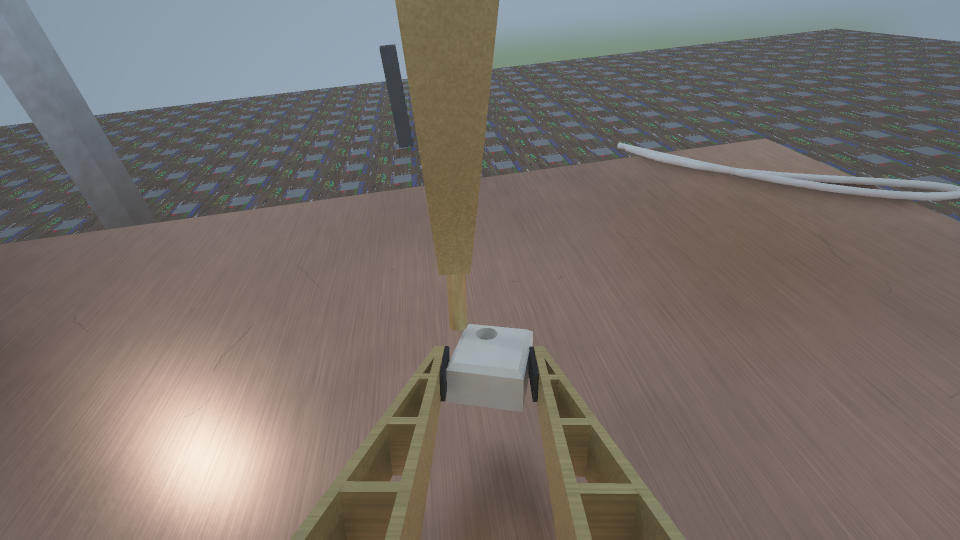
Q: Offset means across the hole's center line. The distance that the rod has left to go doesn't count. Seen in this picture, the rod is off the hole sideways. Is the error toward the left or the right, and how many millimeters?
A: Toward the left, 11 mm

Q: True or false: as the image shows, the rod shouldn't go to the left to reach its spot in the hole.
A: True

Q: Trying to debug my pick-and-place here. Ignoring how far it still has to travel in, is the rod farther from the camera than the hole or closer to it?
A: Farther

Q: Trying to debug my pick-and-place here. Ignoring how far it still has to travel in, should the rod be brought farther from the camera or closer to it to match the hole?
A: Closer
